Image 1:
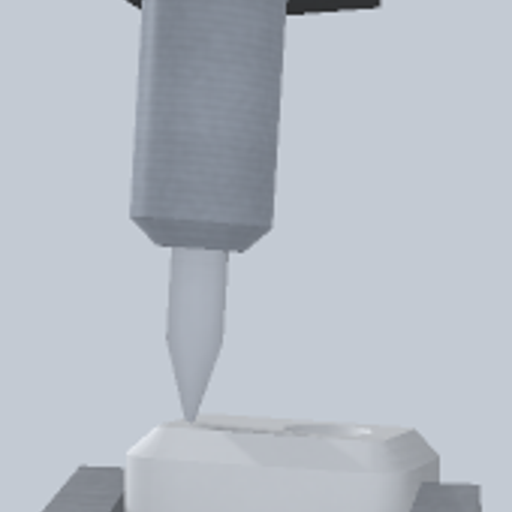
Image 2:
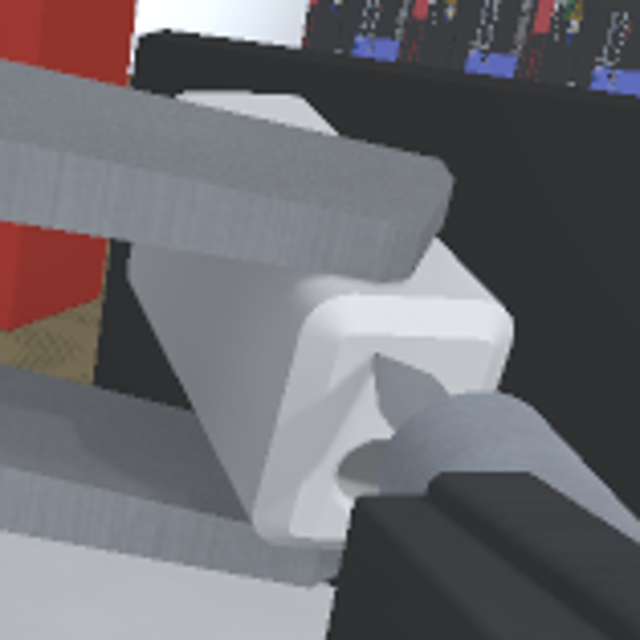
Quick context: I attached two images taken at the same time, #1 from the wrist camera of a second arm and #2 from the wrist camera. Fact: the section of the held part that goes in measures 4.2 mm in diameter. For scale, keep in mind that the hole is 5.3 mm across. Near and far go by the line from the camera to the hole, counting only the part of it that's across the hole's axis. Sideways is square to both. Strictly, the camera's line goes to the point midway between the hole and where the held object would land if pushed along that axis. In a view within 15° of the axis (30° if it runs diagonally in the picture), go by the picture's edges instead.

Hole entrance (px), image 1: (328, 429)
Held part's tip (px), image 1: (189, 422)
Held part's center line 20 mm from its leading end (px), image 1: (205, 160)
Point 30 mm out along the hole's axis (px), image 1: (345, 40)
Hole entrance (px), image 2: (376, 477)
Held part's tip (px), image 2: (376, 357)
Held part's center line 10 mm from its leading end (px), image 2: (430, 423)
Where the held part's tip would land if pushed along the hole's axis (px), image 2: (375, 356)
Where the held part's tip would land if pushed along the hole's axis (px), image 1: (189, 424)
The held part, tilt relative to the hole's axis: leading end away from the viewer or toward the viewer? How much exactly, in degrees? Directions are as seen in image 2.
2° toward
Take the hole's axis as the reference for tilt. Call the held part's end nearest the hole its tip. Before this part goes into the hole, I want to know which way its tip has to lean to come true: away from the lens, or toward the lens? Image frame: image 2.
Away from the lens
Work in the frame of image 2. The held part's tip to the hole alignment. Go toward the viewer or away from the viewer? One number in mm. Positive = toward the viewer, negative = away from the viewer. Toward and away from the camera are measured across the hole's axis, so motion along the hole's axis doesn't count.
-9.2
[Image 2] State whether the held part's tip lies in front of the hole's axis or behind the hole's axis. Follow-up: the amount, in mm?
9.2 mm in front
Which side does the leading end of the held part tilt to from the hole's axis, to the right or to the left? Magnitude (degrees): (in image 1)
1° left
